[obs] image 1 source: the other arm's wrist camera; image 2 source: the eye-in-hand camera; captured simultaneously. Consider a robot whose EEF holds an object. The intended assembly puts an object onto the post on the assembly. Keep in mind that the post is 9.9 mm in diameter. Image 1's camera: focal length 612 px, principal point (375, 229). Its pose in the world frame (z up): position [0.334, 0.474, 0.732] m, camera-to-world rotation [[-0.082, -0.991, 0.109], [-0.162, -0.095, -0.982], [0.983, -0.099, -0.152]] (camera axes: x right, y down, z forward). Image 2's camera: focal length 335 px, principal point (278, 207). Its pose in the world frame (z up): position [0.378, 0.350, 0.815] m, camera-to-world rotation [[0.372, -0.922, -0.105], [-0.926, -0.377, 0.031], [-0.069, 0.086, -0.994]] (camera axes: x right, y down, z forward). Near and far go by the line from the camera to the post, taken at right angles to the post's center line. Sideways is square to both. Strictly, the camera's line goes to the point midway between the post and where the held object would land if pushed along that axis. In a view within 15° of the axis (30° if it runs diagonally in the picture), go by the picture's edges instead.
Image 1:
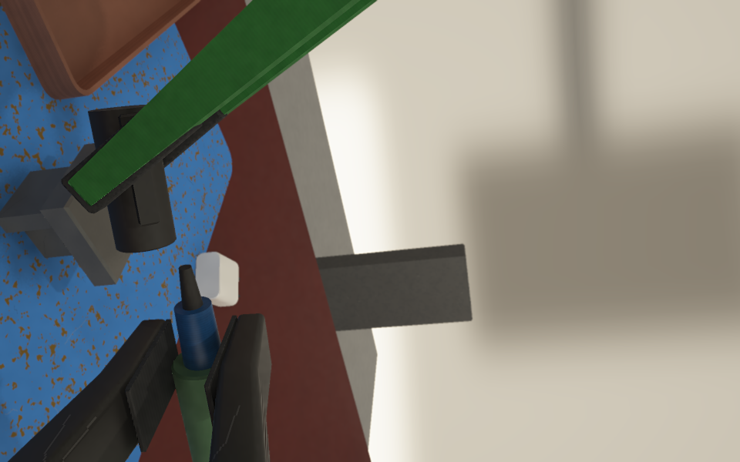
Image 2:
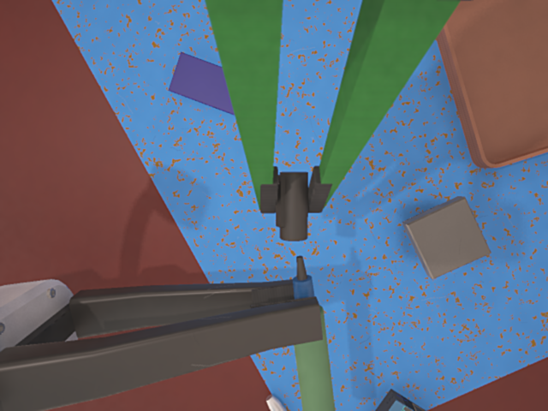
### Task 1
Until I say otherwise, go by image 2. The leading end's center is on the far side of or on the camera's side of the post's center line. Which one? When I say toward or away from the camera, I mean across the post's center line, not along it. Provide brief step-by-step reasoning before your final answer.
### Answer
Image 2: leading end at (293, 238), post at (299, 256)
Image 1: leading end at (146, 244), post at (185, 267)
Let g be the gap along the axis, d the offset away from image 2's camera, and s the offset to the right in image 2
s ≈ -1.6 mm
In image 2 it looks 8.9 mm out along the axis: 0.95 g + 0.32 d = 8.9
In image 1 it looks -7.2 mm across the axis (right is positive): -0.91 d + 0.41 s = -7.2
Solving: g = 6.9 mm, d = 7.2 mm
So: Far side
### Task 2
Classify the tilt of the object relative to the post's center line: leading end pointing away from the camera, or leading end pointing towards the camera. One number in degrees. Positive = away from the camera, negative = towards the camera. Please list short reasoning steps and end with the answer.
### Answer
If it were straight, the object would be seen about 75° from end-on
It's seen about 77° from end-on
Its back end leans 77 - 75 = 2° away from the camera, so its leading end points towards the camera
So: -2
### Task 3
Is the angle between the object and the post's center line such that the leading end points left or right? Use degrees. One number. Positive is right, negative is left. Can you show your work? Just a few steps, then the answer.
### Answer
Leading end at (293, 238)
30 mm back along its center line: (293, 174)
If it were straight, that would be at (285, 175)
The difference has a component of 8.2 px right
At about 2.18 px/mm, that's 8.2 / 2.18 = 3.8 mm
Its back end leans asin(3.8 / 30) = 7° that way, so its leading end points left
So: -7
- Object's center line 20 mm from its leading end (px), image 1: (130, 158)
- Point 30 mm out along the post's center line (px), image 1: (159, 144)
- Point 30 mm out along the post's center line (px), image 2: (291, 191)
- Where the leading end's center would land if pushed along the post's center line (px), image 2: (295, 252)
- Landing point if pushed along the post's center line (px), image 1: (152, 271)
